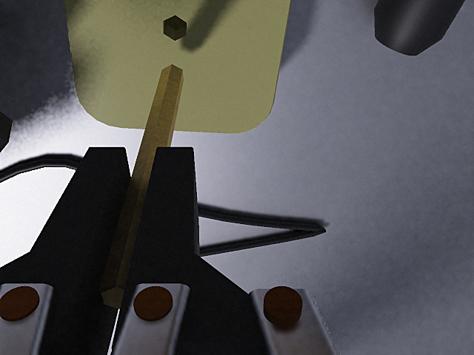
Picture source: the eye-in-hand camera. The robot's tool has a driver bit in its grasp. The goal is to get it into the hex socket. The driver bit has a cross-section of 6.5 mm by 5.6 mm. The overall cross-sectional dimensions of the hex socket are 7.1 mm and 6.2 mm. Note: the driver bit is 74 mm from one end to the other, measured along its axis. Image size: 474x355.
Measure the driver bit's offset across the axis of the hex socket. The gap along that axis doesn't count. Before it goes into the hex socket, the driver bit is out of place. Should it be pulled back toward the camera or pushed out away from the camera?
Pulled back
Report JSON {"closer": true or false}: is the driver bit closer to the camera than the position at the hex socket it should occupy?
{"closer": false}
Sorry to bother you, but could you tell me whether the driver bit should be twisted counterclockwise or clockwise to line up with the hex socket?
Clockwise
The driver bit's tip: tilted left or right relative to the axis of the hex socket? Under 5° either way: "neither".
neither
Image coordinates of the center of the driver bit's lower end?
(173, 74)
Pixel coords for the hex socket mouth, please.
(175, 28)
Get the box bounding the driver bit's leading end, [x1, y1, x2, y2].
[162, 64, 183, 84]
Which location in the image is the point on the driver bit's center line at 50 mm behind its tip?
(144, 194)
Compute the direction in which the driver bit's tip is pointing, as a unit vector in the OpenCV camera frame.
[0.00, -0.63, 0.78]
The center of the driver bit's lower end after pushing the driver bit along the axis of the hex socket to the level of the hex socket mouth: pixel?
(174, 63)
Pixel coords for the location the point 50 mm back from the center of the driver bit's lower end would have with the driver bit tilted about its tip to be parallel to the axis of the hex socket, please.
(159, 195)
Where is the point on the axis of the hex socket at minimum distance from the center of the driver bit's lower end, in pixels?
(173, 38)
